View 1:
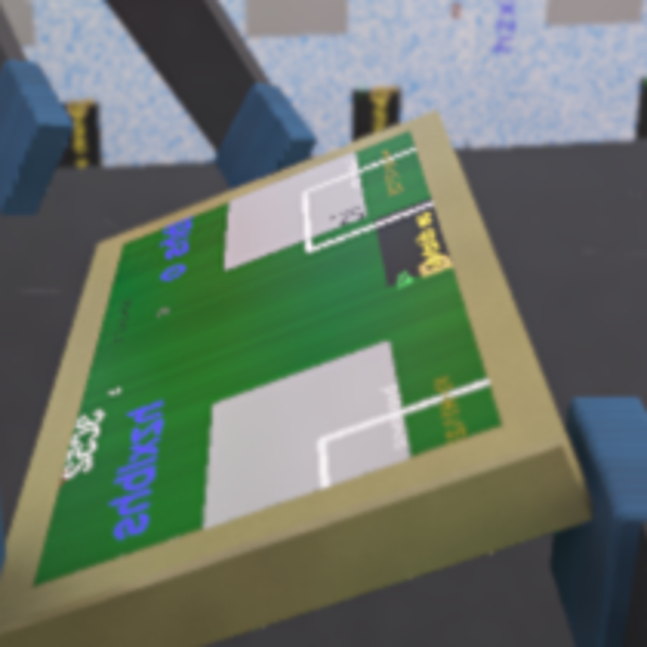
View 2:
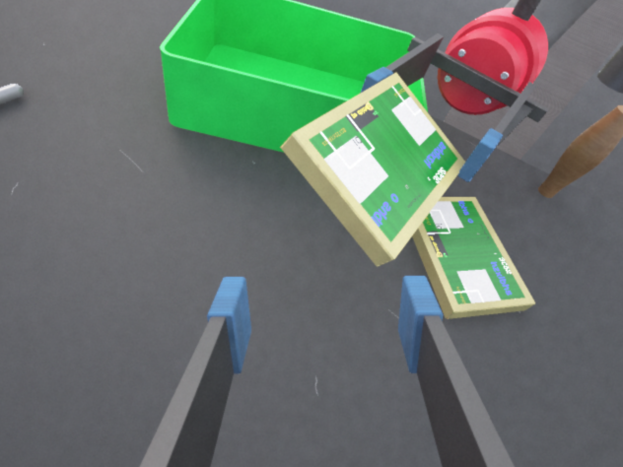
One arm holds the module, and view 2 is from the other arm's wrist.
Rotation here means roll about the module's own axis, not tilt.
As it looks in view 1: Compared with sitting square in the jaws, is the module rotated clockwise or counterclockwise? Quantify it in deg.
Counterclockwise, 23°
